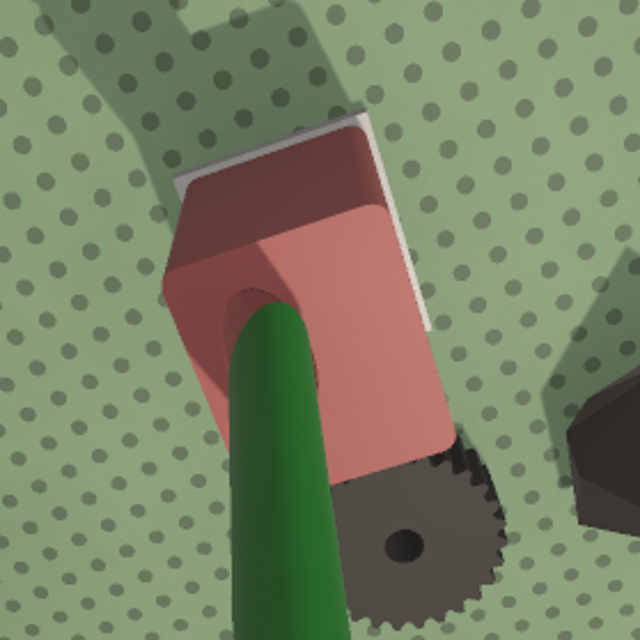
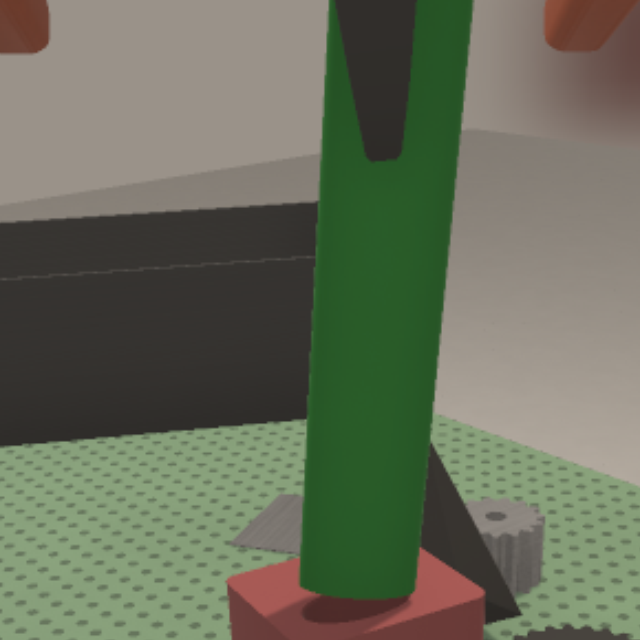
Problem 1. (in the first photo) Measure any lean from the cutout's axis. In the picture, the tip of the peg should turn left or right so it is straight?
right

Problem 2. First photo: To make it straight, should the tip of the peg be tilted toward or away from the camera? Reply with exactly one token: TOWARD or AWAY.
AWAY

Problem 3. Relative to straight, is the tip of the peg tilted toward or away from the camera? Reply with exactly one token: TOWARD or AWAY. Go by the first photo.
TOWARD

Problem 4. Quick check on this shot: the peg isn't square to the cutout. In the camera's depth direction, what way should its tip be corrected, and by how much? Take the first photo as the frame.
Away from the camera, 6°

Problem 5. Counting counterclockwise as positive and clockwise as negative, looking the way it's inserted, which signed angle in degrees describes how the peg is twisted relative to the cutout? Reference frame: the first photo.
-28°

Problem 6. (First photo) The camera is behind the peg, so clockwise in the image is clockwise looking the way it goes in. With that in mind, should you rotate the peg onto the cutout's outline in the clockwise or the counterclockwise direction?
Rotate it in the counterclockwise direction.

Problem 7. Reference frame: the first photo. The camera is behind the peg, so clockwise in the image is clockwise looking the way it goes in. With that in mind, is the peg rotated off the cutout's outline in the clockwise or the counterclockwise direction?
It's rotated off in the clockwise direction.
